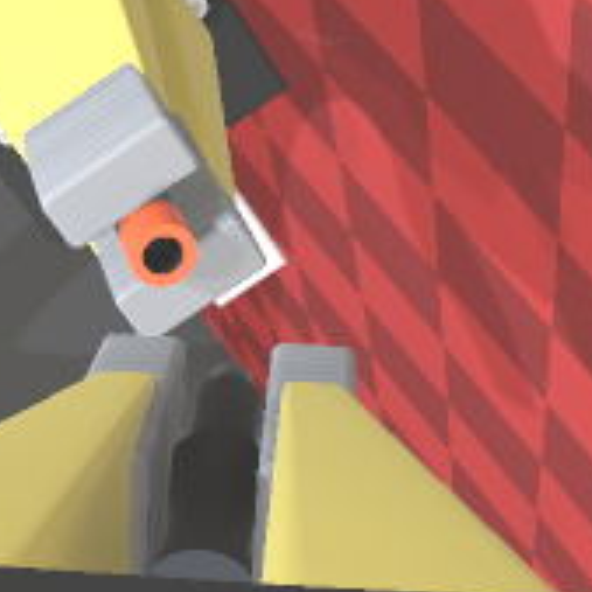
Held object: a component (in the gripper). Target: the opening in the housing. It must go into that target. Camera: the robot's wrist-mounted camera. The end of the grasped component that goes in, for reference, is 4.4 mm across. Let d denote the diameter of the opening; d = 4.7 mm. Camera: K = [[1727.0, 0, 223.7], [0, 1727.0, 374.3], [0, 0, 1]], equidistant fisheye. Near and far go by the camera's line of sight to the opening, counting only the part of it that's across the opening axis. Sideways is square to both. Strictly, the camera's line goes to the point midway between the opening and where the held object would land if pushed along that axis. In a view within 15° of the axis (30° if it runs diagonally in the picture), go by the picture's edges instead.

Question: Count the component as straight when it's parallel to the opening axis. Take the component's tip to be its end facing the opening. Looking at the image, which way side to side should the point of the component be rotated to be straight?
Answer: Left
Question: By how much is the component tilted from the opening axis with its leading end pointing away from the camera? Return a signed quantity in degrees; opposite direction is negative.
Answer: 13
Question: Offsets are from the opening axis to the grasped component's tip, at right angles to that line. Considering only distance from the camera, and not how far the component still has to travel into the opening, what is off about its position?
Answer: It is too far from the camera
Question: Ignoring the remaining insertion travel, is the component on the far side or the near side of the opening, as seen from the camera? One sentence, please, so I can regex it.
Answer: It is on the far side.
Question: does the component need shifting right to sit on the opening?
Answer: no
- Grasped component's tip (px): [231, 381]
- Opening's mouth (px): [163, 255]
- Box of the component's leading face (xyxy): [210, 361, 253, 401]
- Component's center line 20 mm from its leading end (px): [218, 470]
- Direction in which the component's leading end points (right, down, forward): [0.06, -0.39, 0.92]
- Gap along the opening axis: 25.0 mm
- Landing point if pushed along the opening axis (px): [180, 271]
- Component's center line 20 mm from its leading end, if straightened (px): [282, 490]
